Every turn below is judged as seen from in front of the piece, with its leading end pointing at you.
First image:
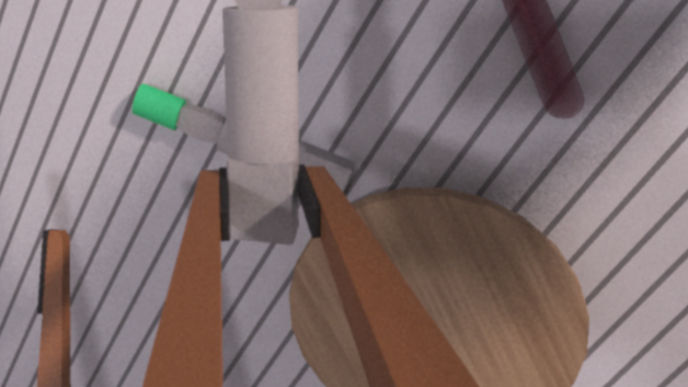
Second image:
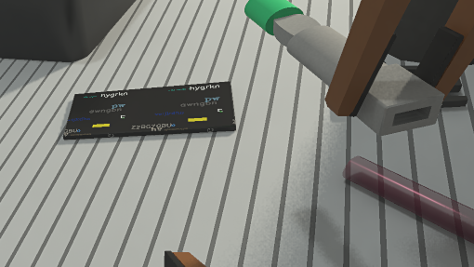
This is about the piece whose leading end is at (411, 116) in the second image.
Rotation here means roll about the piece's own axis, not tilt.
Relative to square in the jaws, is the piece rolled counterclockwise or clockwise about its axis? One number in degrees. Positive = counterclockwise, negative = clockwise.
16
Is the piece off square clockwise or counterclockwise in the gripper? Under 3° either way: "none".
counterclockwise
